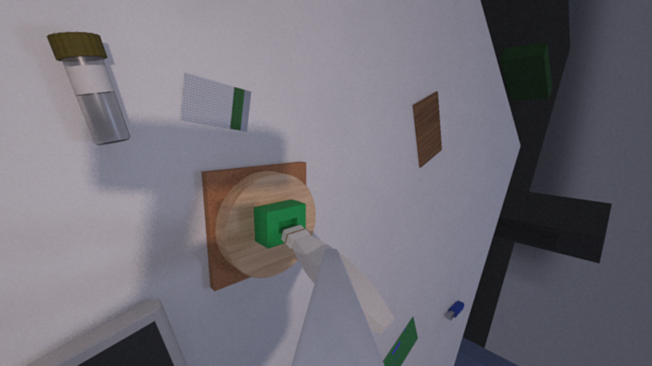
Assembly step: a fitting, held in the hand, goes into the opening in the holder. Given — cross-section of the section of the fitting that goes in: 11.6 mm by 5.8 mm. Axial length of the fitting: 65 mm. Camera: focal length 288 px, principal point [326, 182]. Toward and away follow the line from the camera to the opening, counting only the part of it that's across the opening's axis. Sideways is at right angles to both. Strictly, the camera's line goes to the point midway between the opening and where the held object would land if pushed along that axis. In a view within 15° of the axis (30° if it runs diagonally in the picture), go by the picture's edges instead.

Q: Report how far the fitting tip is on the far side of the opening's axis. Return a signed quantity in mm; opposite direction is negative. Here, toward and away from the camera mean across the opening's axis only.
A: +2.0
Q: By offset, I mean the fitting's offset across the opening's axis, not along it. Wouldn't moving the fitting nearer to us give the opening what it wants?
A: Yes
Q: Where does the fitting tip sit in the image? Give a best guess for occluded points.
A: [290, 231]
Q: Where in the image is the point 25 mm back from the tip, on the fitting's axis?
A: [321, 261]
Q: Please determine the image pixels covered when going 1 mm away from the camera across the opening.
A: 1.4
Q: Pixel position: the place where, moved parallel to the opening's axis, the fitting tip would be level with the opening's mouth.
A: [289, 230]
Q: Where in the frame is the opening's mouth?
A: [288, 225]
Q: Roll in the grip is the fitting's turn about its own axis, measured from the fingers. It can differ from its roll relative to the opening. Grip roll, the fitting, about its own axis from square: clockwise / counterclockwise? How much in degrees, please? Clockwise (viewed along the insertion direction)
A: 0°
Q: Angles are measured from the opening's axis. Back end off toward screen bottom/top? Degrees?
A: Toward screen bottom, 17°
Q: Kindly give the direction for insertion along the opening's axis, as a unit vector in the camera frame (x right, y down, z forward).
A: [-0.69, -0.15, 0.71]
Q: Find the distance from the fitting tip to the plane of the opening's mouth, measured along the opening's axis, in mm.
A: 1.4 mm
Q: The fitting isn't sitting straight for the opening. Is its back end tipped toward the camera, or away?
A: Away
